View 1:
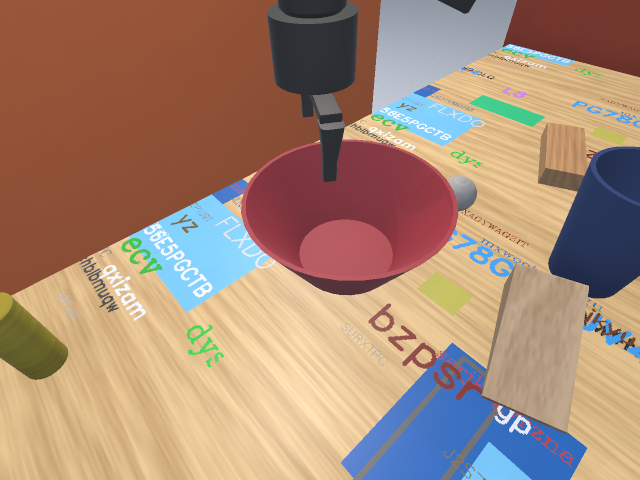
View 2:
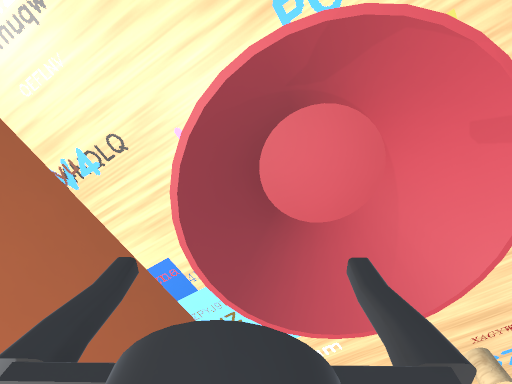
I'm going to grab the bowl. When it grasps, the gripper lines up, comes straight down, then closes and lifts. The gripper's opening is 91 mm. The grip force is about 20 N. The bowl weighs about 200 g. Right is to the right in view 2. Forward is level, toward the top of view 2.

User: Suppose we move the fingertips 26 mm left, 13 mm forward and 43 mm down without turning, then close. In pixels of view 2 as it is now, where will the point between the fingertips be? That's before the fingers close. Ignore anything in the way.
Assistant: (199, 197)

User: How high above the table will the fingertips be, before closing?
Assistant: 47 mm

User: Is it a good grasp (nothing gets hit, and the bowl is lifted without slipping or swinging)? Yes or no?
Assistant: No

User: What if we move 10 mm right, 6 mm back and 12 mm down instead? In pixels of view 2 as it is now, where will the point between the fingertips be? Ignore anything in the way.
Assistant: (264, 261)

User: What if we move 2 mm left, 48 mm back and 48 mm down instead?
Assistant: (244, 277)

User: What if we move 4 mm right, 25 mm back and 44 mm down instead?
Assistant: (253, 253)

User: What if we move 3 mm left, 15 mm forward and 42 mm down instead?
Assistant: (240, 195)
